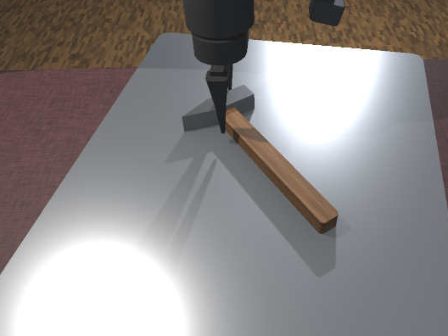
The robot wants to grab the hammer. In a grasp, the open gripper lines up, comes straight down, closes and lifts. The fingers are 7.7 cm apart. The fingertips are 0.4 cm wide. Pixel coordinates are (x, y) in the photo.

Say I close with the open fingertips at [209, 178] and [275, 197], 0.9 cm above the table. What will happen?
The fingers miss it, and close on air.
